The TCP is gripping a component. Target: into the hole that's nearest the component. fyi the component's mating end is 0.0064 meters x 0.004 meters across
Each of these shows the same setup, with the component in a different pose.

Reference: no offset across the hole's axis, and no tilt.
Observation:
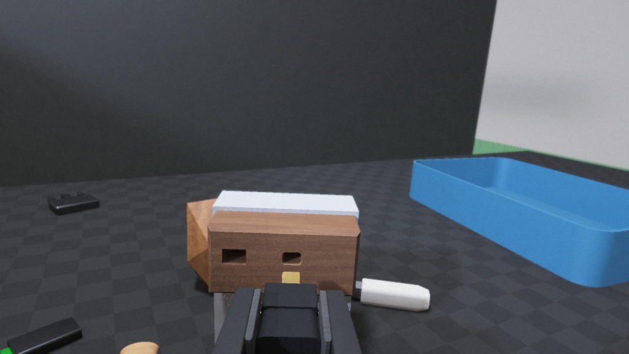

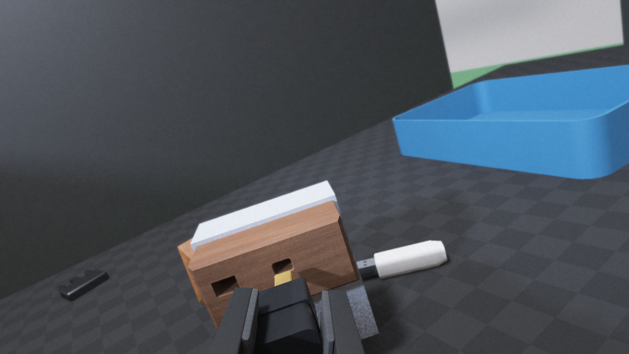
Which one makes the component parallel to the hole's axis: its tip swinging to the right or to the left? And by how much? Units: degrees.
left, 0.1 deg
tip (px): (284, 277)
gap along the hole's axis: 0.0075 m

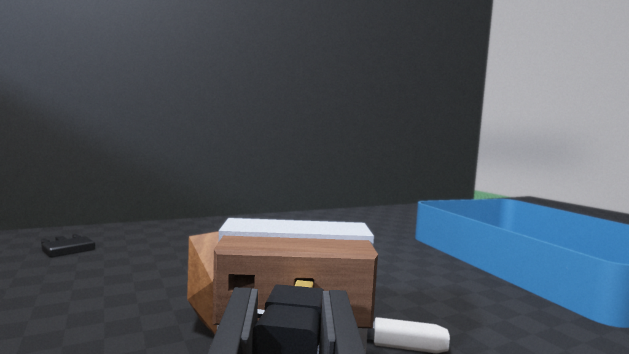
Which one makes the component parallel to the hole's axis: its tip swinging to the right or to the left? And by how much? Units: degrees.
left, 8.8 deg
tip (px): (304, 285)
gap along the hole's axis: 0.0006 m

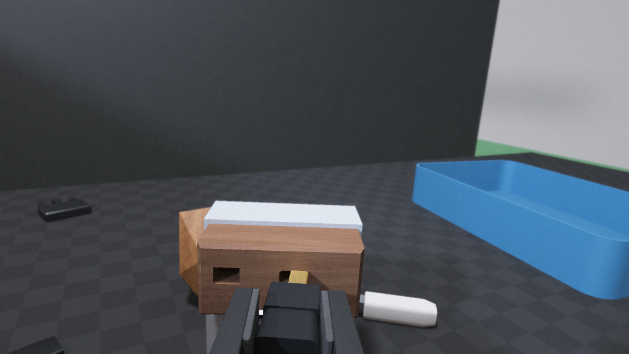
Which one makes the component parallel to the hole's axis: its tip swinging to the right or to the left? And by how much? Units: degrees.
left, 5.0 deg
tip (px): (299, 275)
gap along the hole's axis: 0.0004 m

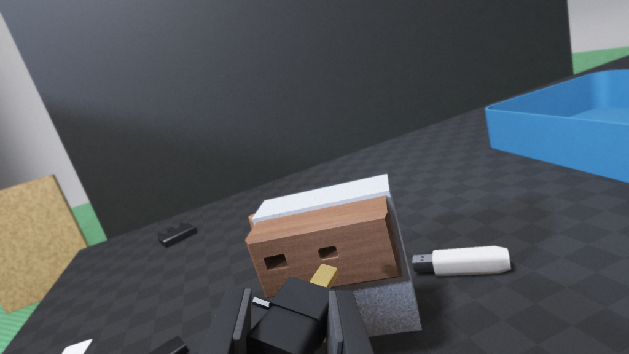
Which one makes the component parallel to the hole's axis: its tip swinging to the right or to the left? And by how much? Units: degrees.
left, 14.8 deg
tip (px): (329, 270)
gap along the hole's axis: 0.0194 m

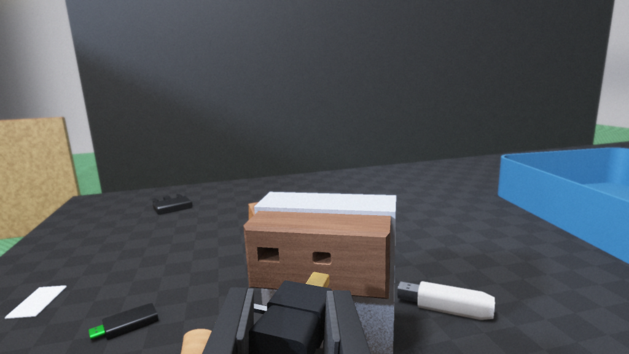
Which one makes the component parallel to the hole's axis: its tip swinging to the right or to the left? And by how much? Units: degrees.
left, 5.4 deg
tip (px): (321, 277)
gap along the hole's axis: 0.0172 m

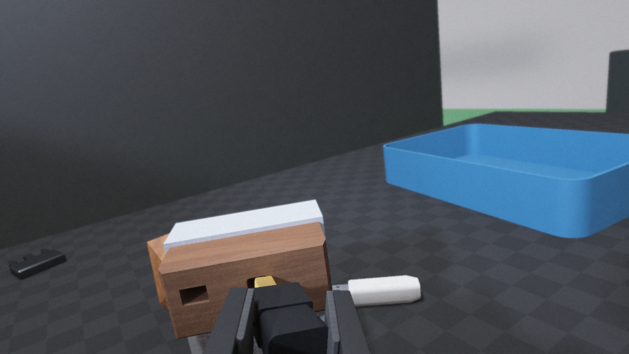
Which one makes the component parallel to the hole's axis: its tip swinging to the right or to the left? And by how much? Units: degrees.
right, 13.4 deg
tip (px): (263, 281)
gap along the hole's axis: 0.0012 m

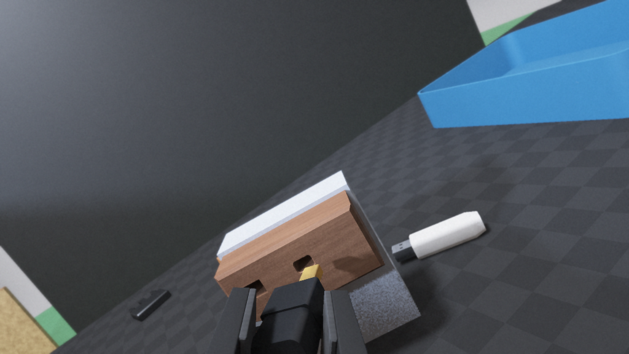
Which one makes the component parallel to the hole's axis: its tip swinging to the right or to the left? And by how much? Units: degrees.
left, 15.2 deg
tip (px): (313, 270)
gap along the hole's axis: 0.0091 m
